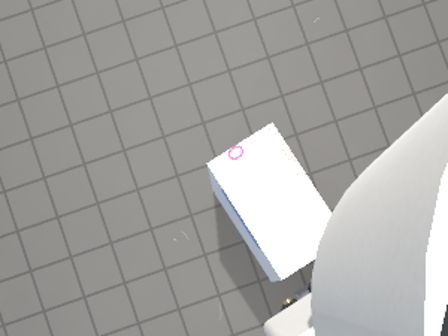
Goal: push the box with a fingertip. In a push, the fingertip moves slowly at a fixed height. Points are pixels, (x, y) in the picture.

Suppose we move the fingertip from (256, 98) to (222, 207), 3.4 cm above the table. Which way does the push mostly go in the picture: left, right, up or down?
down

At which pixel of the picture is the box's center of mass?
(271, 211)

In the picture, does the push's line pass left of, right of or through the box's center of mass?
Left of it

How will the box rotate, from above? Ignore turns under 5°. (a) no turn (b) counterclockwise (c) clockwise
b
